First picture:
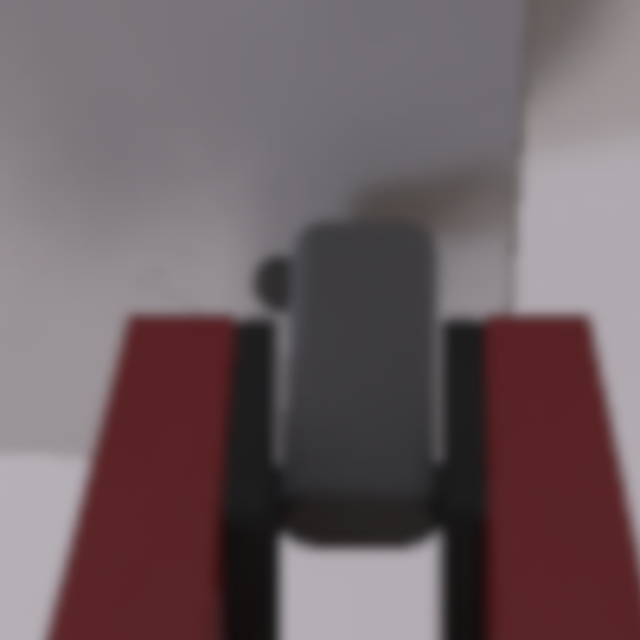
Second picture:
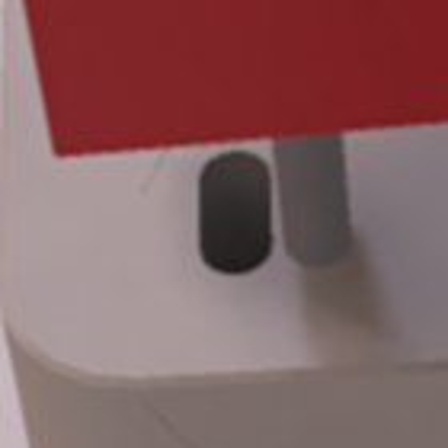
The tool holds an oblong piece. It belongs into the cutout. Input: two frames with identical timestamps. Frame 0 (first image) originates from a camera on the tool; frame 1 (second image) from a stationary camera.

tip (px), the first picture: (364, 245)
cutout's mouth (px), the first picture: (324, 286)
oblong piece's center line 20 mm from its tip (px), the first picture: (359, 465)
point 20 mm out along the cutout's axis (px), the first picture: (308, 505)
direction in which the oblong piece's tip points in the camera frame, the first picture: [0.00, -0.37, 0.93]
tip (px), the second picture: (315, 210)
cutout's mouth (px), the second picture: (235, 212)
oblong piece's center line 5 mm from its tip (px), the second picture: (308, 147)
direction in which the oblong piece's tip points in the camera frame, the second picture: [0.06, 0.54, 0.84]
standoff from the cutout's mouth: 0.002 m
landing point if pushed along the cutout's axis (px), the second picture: (318, 240)
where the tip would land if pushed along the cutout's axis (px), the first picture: (366, 221)
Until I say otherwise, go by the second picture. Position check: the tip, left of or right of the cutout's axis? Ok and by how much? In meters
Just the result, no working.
right, 0.004 m
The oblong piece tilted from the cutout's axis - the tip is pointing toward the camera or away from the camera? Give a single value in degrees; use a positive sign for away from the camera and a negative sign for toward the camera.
0.9
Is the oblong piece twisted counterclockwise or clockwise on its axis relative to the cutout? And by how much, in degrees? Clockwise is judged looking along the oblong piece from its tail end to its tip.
counterclockwise, 2.4°
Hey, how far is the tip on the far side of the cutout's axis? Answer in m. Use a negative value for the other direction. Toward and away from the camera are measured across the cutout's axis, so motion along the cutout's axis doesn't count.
-0.002
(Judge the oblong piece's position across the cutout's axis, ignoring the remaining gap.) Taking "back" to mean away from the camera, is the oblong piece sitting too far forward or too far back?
too far forward
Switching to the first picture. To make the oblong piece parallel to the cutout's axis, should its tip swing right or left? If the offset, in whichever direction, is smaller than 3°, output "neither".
neither
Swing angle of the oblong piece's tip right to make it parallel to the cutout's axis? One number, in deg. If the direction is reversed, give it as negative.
0.9
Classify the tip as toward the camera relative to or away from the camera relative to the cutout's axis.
toward
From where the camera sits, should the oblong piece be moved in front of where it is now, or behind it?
behind
